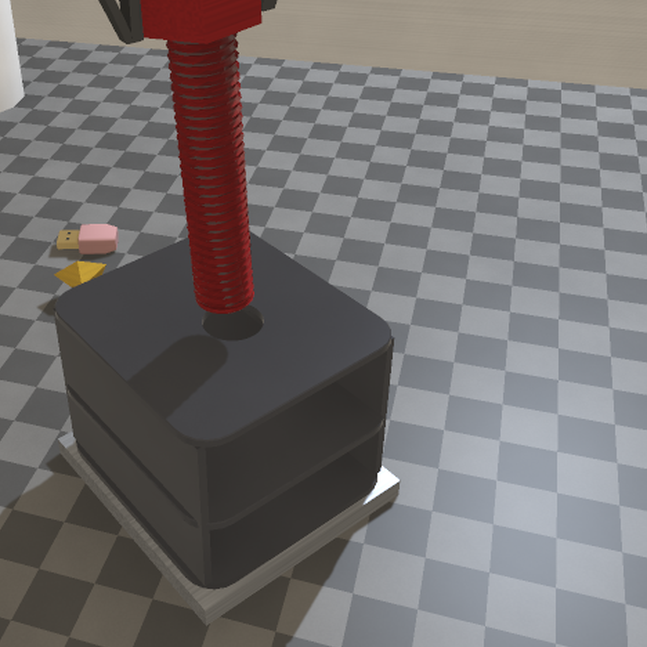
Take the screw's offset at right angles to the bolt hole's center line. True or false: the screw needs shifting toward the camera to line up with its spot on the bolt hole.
False

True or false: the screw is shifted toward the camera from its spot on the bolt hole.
True

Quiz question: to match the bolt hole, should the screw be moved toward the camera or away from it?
Away from it

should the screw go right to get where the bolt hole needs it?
yes

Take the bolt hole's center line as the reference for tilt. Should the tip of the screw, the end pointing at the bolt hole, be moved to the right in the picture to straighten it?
No

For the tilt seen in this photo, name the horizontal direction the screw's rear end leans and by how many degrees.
Left, 3°
